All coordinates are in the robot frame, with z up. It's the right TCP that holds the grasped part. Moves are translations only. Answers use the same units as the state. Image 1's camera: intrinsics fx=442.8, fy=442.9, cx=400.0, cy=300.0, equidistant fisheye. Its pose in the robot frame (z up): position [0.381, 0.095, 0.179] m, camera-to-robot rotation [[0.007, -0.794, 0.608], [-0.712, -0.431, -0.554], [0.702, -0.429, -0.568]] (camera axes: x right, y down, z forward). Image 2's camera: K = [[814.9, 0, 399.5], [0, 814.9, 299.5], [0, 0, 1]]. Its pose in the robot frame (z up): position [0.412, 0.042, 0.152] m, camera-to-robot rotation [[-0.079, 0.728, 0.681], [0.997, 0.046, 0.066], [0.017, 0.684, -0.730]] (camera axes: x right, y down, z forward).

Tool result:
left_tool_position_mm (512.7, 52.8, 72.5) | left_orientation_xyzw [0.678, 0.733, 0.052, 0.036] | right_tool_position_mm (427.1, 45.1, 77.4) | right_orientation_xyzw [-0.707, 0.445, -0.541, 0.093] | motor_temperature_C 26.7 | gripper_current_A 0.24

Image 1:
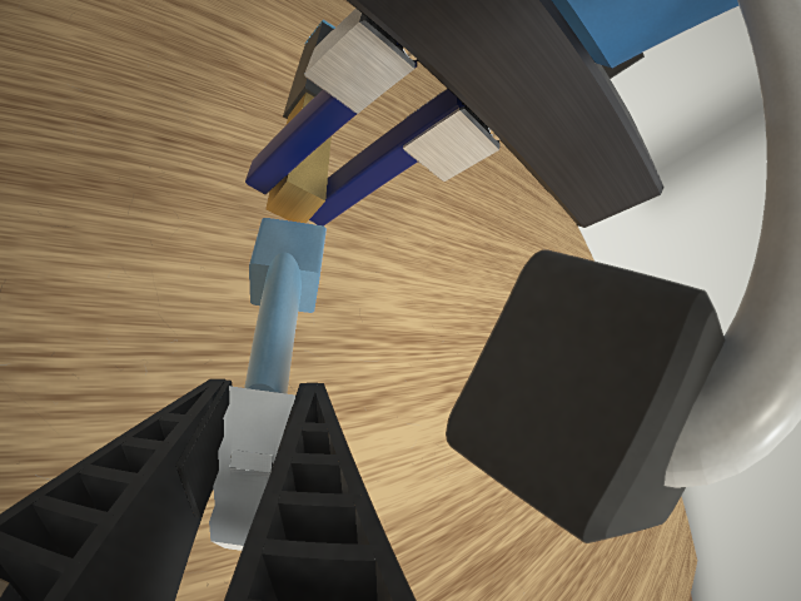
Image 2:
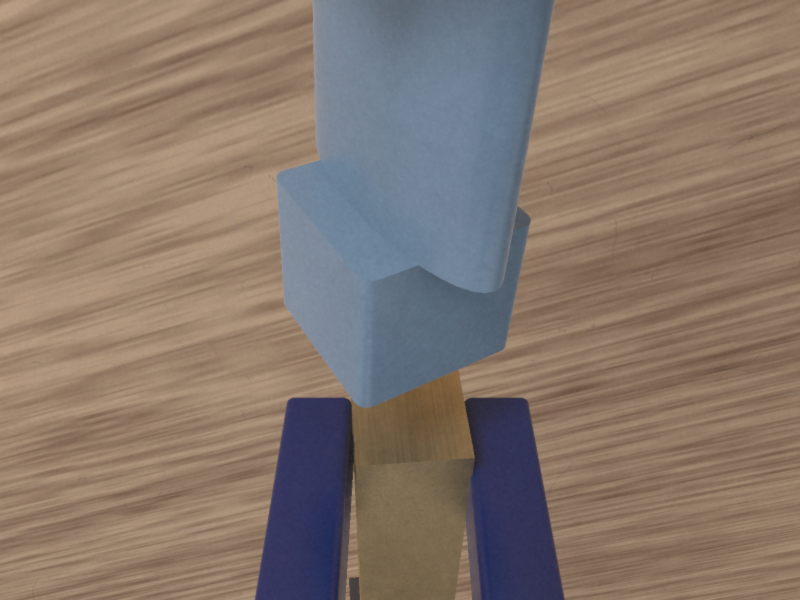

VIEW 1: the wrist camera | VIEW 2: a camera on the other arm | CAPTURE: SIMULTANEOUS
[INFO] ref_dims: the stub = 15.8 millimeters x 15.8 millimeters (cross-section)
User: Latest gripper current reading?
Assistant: 0.24 A

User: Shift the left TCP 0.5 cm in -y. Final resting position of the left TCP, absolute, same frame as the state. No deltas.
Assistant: (512.7, 47.8, 72.5)

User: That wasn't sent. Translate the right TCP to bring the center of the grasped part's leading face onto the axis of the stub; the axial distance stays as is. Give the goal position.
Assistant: (427.0, 47.5, 79.9)
